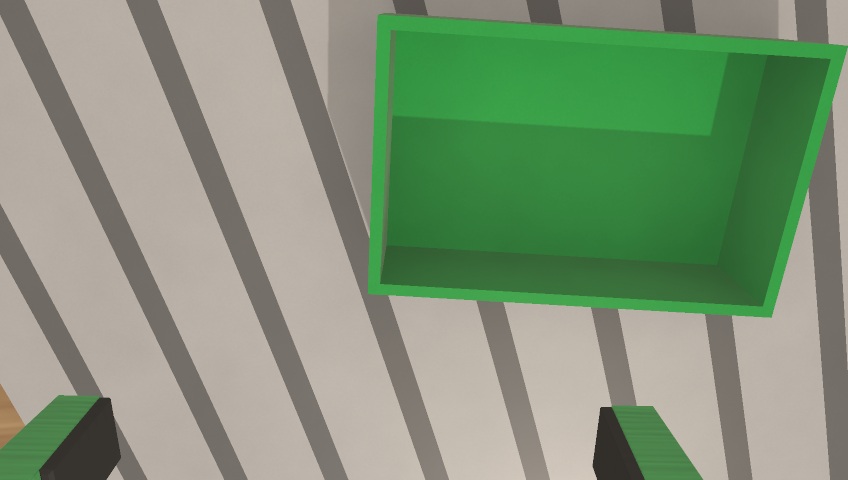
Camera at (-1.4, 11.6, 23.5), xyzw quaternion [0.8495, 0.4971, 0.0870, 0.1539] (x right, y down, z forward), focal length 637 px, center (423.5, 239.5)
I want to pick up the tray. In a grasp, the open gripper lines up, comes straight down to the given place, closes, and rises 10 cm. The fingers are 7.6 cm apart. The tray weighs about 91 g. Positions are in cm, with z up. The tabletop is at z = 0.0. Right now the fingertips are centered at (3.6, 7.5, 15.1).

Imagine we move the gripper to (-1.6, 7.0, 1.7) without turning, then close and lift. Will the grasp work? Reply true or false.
true

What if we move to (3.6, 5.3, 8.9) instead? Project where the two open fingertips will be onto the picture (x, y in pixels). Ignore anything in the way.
(161, 310) and (458, 315)

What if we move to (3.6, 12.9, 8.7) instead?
(418, 167) and (739, 173)

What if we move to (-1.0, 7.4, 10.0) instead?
(83, 119) and (441, 126)

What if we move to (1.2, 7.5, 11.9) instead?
(113, 233) and (504, 241)
